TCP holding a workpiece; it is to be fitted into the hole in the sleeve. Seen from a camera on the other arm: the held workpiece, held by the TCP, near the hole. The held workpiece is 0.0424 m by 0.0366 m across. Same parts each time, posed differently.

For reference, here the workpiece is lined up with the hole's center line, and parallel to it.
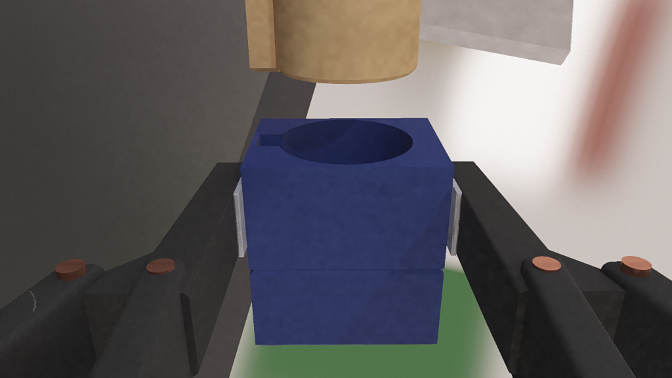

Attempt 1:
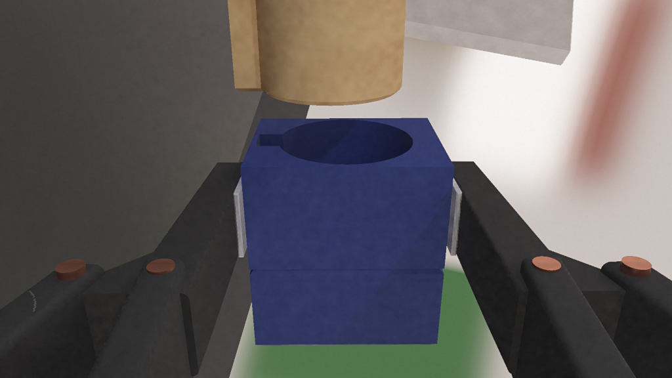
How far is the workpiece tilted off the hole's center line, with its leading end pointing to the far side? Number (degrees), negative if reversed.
0
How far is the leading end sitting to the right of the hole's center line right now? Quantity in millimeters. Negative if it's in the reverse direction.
-3.9
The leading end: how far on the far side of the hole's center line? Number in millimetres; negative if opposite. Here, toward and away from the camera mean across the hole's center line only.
-1.6
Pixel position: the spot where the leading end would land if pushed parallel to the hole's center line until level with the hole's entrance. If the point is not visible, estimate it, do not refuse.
x=331, y=141
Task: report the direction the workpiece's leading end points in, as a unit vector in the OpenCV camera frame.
[0.00, 0.91, 0.42]
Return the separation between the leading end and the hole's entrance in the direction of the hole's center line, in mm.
14.7 mm

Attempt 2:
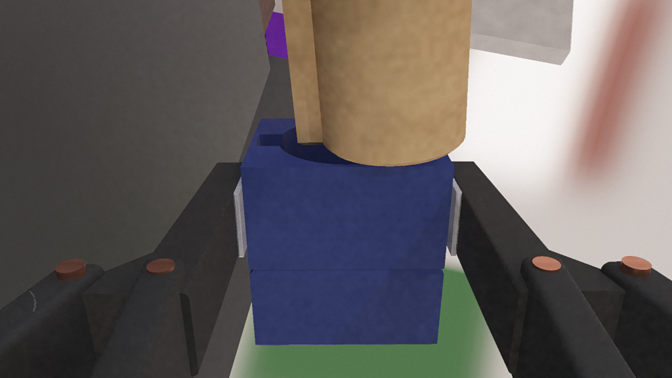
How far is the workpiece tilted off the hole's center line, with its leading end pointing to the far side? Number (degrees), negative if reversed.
3
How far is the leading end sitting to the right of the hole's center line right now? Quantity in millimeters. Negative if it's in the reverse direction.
12.6
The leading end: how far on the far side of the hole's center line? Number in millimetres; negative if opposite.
-7.0
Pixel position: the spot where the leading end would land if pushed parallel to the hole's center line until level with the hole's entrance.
x=392, y=149
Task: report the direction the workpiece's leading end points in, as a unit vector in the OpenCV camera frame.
[0.07, 0.88, 0.46]
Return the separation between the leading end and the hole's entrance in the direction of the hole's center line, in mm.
3.1 mm

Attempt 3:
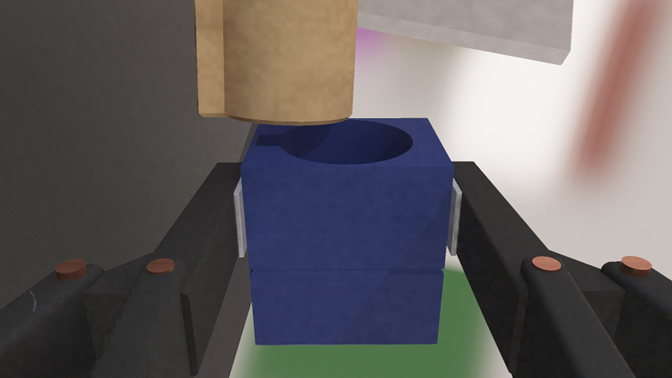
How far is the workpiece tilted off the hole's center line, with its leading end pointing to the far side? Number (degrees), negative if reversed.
-8
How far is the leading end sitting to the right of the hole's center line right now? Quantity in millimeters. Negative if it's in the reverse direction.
-16.1
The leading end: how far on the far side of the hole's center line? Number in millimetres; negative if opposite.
6.3
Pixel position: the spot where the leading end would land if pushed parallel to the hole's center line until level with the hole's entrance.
x=287, y=133
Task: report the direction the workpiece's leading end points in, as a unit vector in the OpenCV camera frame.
[-0.04, 0.96, 0.29]
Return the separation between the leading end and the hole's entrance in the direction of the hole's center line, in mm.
5.4 mm

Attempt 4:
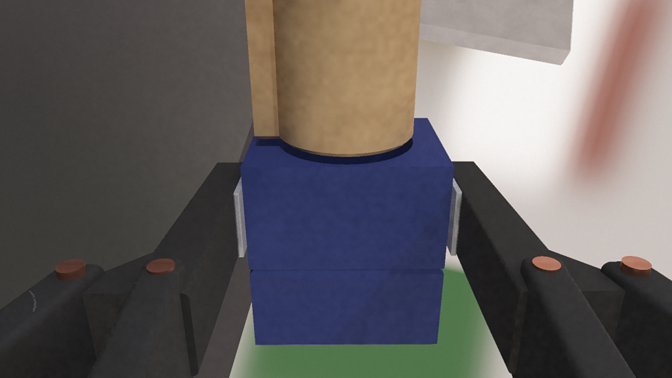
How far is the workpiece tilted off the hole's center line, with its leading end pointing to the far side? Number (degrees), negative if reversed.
0
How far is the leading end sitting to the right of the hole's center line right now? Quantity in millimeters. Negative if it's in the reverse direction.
-0.1
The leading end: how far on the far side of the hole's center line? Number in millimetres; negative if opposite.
-0.1
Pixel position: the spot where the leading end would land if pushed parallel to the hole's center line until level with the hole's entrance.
x=345, y=139
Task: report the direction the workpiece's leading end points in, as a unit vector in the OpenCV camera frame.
[0.00, 0.91, 0.42]
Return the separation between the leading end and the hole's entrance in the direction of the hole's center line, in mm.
1.5 mm

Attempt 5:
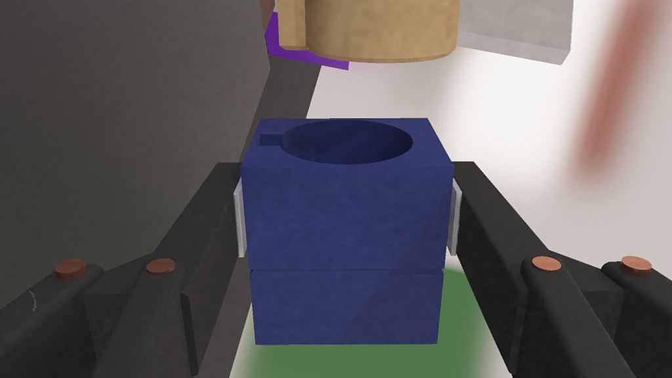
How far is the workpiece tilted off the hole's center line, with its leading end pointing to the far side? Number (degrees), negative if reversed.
0
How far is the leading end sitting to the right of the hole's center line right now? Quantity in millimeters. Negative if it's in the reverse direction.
8.5
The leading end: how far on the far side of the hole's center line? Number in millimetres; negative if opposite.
-4.8
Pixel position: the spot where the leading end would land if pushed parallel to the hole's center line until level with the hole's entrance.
x=376, y=145
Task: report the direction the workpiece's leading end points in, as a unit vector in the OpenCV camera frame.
[0.00, 0.91, 0.41]
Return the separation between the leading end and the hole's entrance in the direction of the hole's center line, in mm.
25.1 mm

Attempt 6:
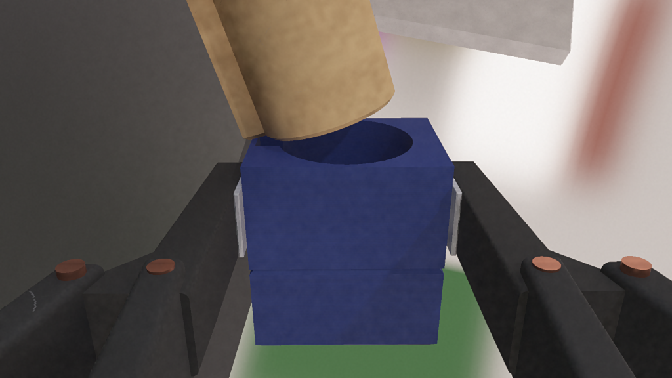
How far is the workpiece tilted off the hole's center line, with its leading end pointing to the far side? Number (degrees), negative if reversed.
-1
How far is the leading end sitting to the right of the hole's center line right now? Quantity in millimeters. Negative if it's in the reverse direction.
-4.1
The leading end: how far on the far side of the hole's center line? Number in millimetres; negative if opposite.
0.2
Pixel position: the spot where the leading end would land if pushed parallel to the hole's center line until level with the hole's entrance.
x=330, y=139
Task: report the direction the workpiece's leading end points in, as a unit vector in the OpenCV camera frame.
[0.31, 0.87, 0.38]
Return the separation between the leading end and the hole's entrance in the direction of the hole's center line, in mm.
7.2 mm

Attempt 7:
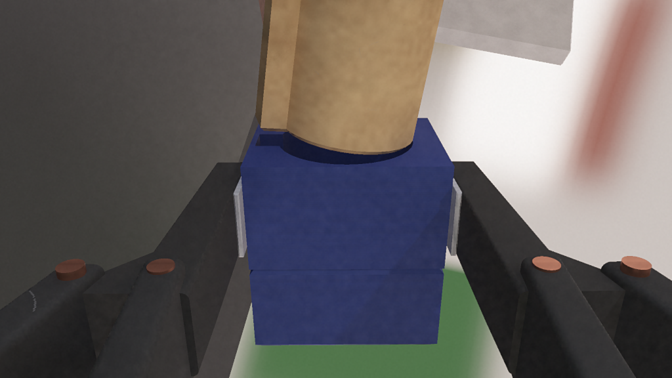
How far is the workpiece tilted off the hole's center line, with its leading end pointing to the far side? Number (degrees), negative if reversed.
0
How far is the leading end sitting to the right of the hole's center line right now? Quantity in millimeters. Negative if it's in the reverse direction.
0.0
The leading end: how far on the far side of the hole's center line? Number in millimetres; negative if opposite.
0.0
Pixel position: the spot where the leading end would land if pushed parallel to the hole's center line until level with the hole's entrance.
x=345, y=139
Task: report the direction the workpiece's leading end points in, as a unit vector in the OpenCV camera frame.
[-0.15, 0.89, 0.42]
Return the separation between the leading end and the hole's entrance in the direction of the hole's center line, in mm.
2.7 mm
